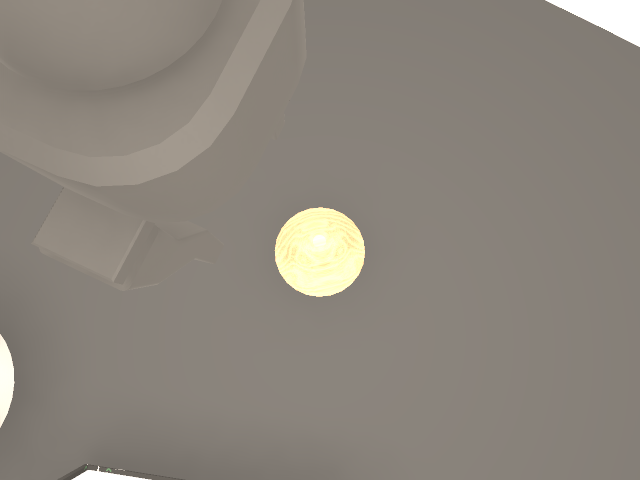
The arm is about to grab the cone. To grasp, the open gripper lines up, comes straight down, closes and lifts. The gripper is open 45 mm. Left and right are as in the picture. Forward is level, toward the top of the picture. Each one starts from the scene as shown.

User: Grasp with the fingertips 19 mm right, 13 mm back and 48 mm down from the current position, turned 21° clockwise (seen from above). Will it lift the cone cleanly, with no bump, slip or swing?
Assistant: No

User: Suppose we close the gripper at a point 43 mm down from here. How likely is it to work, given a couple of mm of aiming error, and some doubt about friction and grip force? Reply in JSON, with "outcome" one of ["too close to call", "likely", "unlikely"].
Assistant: {"outcome": "unlikely"}

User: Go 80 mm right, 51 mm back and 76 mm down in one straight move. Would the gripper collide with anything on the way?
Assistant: Yes
